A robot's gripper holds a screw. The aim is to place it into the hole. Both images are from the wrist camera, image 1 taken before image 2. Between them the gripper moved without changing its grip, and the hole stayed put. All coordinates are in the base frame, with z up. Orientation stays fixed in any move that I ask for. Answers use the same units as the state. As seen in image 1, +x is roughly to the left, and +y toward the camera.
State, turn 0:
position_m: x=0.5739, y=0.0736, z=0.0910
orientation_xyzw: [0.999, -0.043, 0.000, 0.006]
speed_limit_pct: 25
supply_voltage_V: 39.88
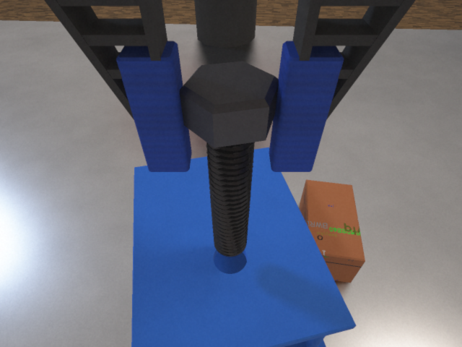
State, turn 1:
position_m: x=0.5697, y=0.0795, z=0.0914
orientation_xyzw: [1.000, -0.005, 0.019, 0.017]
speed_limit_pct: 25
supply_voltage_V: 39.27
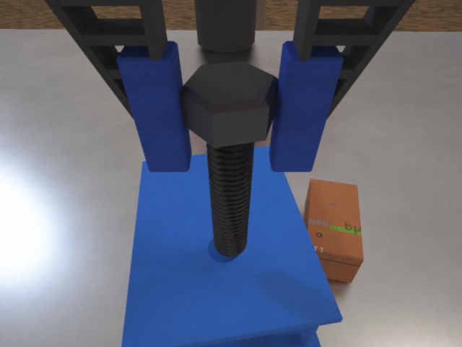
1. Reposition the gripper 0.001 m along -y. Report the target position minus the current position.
x=0.0000, y=-0.0010, z=0.0000
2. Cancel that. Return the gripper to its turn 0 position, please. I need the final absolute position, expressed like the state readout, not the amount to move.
x=0.5739, y=0.0736, z=0.0910
